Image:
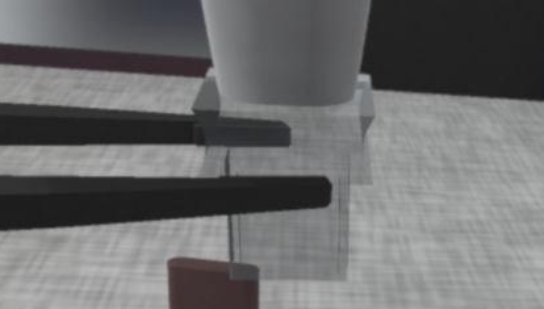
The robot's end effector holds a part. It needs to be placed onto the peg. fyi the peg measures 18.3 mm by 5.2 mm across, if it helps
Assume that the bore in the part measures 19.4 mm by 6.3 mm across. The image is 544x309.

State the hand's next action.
Roll the part 9° clockwise, as seen from its top. Shift the part 14.9 mm to the left and 3.2 mm further from the camera. Then push it straight on.
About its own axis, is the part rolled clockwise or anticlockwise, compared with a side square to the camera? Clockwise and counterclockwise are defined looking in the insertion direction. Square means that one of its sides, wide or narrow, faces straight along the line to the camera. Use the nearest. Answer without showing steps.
Clockwise
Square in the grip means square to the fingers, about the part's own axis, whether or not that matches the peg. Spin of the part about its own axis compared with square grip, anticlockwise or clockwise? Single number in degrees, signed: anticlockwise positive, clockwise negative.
-14
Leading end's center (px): (290,270)
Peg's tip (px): (213,265)
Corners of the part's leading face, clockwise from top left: (234,259), (346,261), (347,282), (229,280)
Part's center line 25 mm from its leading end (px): (288,150)
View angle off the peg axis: 66°
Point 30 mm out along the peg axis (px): (211,117)
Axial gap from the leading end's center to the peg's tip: 0.6 mm
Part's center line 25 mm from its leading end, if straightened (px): (293,149)
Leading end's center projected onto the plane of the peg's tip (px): (290,273)
